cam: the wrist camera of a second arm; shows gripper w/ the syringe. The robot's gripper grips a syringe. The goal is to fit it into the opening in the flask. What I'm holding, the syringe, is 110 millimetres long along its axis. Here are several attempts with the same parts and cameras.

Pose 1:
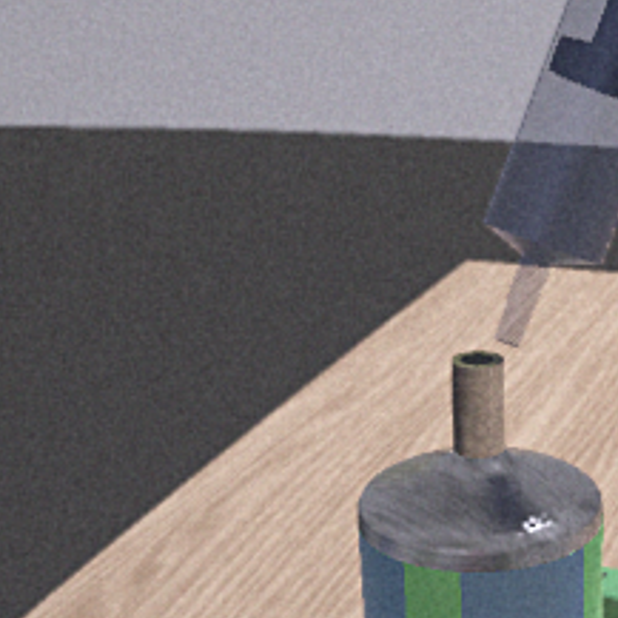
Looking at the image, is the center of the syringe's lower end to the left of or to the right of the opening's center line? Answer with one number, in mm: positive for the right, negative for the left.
5.1
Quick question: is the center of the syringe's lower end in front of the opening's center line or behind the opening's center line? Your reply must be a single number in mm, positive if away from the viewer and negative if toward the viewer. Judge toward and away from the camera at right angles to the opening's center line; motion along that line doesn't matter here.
5.6
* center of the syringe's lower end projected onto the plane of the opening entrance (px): (506, 348)

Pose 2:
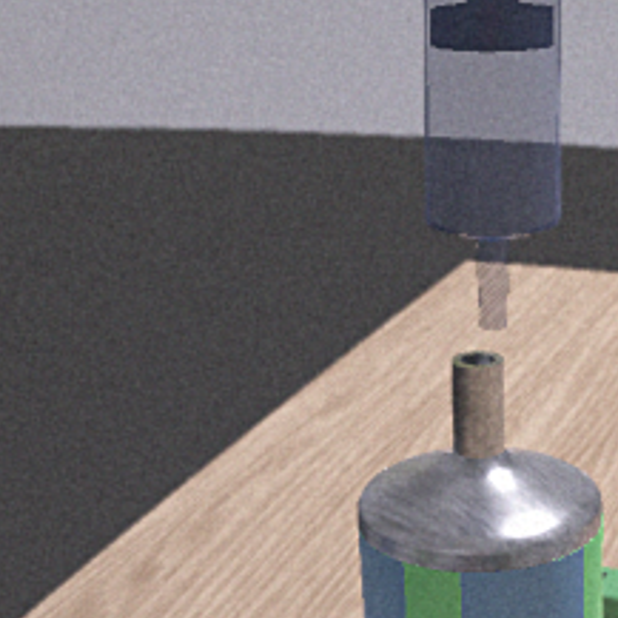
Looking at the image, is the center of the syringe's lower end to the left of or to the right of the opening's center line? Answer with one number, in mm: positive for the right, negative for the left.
2.8
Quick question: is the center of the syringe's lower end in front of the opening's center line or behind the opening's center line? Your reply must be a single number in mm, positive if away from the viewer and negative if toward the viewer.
-3.4
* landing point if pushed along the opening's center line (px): (493, 365)

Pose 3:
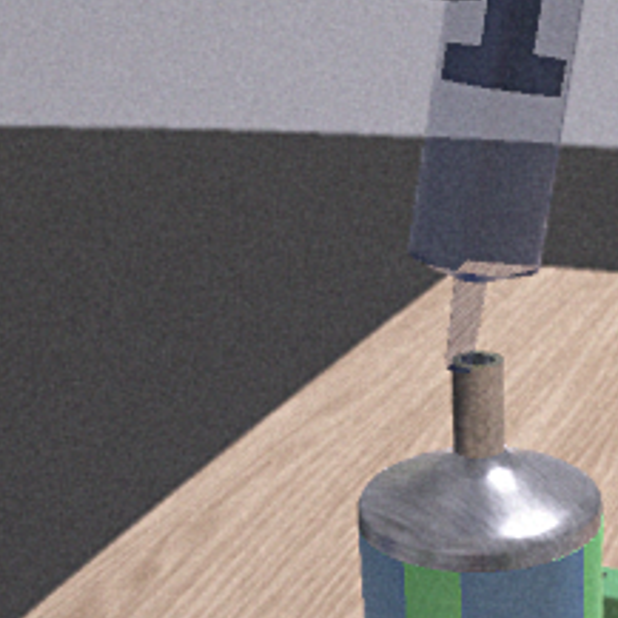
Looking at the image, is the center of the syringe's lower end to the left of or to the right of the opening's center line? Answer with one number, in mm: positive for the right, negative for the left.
-3.4
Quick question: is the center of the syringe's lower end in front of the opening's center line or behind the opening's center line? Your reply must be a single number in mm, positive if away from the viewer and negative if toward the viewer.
-6.5
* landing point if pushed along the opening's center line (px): (458, 372)

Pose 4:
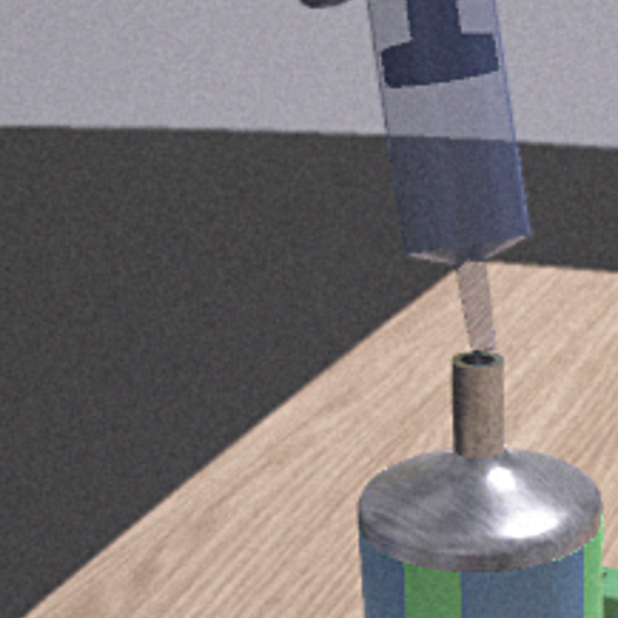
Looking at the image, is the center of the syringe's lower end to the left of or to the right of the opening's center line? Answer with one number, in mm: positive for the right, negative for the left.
1.2
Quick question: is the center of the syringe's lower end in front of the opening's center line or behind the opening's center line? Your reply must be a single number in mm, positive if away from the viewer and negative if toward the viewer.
0.8
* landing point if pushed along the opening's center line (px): (484, 357)

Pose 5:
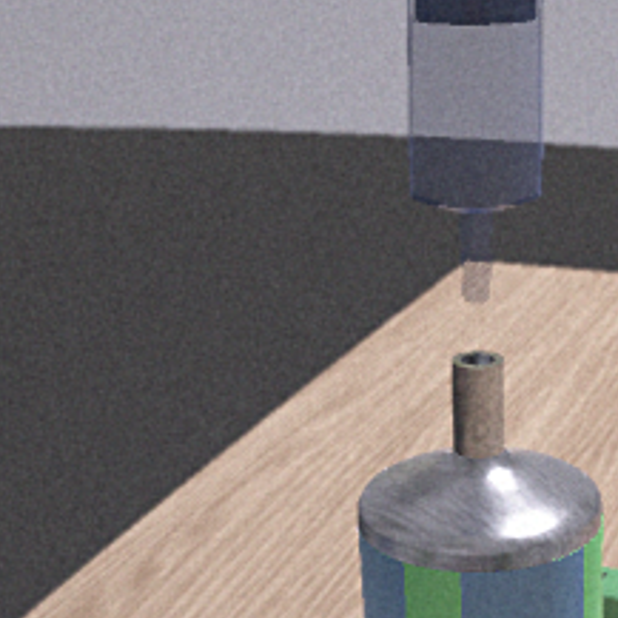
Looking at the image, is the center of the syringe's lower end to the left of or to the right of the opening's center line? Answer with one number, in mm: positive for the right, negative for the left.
0.0
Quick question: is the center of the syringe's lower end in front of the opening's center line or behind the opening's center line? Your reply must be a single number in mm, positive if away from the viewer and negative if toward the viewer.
0.0
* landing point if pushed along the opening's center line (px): (477, 359)
